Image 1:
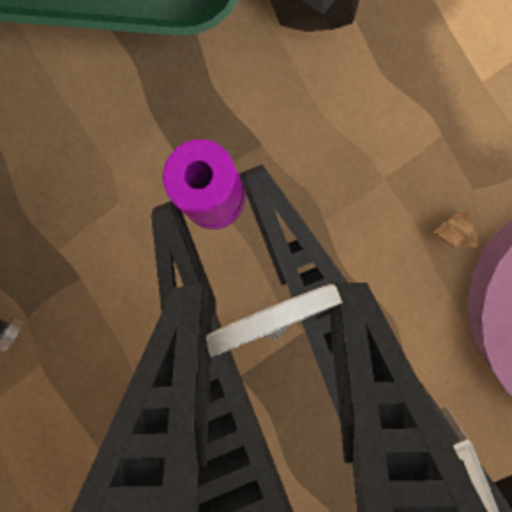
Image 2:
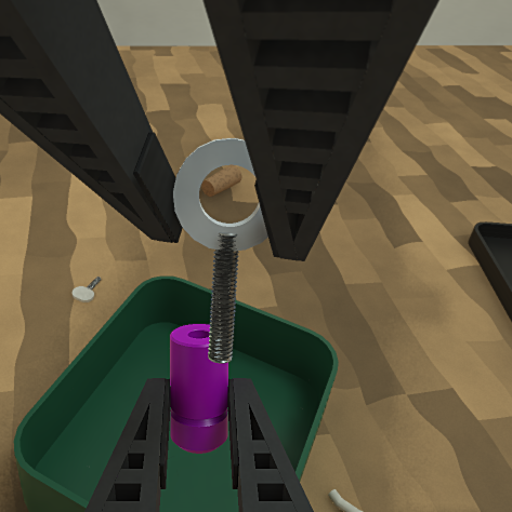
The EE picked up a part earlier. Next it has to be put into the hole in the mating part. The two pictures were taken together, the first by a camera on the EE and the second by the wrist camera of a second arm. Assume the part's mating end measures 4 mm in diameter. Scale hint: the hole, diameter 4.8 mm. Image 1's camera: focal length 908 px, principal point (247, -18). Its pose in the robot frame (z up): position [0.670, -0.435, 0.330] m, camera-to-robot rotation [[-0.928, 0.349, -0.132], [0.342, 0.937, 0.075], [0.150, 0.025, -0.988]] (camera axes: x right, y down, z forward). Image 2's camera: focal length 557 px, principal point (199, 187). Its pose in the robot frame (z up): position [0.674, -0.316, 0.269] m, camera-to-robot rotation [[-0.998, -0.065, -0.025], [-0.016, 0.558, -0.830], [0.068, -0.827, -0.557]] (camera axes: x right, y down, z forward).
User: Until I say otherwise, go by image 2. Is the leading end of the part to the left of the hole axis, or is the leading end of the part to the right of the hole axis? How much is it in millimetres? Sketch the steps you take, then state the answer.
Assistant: Leading end at (219, 358), hole at (199, 333)
Gap along the axis ≈ 6.5 mm
Pushed straight in, it lands at (219, 396)
Its miss has a component of 20.3 px to the right
Scale that way ≈ 5.38 px/mm
Offset = 20.3 / 5.38 = 3.8 mm
Answer: 3.8 mm right

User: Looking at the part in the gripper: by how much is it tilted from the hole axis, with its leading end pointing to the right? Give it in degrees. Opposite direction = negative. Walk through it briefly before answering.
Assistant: Leading end at (219, 358)
30 mm back along its center line: (231, 173)
If it were straight, that would be at (220, 172)
The difference has a component of 10.4 px to the right
At about 6.52 px/mm, that's 10.4 / 6.52 = 1.6 mm
Its back end leans asin(1.6 / 30) = 3° that way, so its leading end points to the left
Answer: -3

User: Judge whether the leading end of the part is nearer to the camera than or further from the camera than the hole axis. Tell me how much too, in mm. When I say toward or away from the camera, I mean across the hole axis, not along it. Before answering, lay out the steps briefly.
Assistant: Image 2: leading end at (219, 358), hole at (199, 333)
Image 1: leading end at (273, 324), hole at (198, 174)
Let g be the gap along the axis, d the offset away from image 2's camera, and s the offset to the right in image 2
s ≈ 3.8 mm
In image 2 it looks -3.8 mm out along the axis: 0.93 g + 0.37 d - 0.01 s = -3.8
In image 1 it looks -24.6 mm out along the axis: 0.23 g + 0.93 d - 0.28 s = -24.6
Solving: g = 6.7 mm, d = -27.0 mm
Answer: 27.0 mm nearer

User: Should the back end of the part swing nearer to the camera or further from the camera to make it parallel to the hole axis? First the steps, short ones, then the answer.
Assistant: Leading end at (219, 358)
30 mm back along its center line: (231, 173)
If it were straight, that would be at (220, 172)
The difference has a component of 0.6 px nearer to the camera
At about 0.62 px/mm, that's 0.6 / 0.62 = 1.0 mm
Its back end leans asin(1.0 / 30) = 2° that way, so its leading end points further from the camera
Answer: Further
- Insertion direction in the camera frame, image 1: [0.09, 0.38, 0.92]
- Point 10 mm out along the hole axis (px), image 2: (199, 287)
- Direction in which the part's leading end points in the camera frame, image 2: [-0.05, 0.99, 0.15]
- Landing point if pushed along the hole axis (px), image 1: (275, 326)

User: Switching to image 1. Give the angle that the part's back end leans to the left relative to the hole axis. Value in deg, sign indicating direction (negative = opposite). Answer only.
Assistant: -3

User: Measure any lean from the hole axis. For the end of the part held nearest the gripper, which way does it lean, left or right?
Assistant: right
